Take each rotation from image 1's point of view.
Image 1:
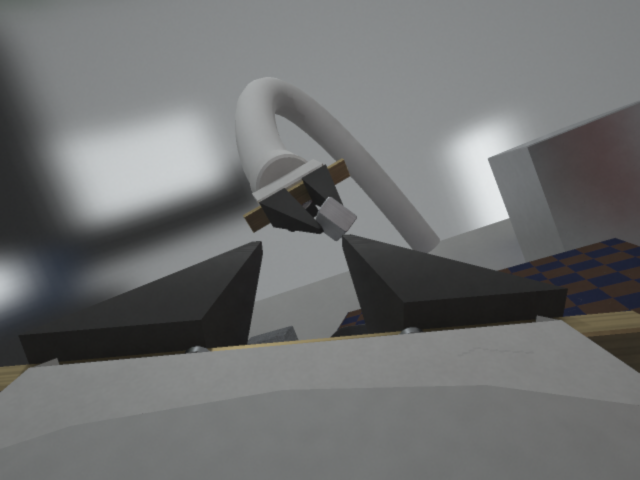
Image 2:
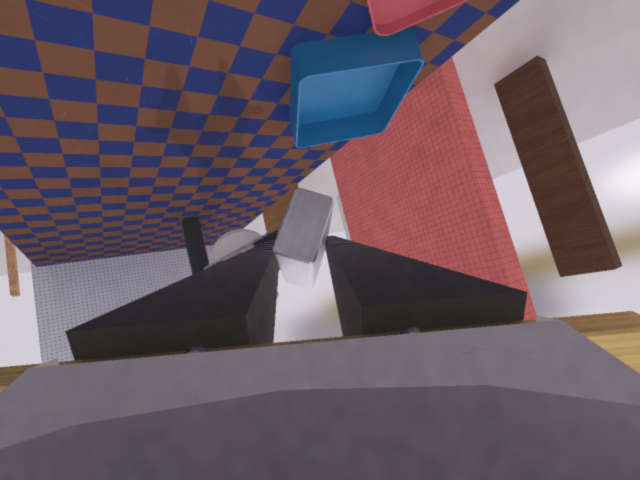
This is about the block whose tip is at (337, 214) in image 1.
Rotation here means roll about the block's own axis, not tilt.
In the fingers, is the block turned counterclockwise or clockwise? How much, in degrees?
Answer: 22° counterclockwise
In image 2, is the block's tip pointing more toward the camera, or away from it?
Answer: away
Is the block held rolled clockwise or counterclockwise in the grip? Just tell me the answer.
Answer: counterclockwise
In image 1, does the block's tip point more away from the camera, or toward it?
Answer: toward
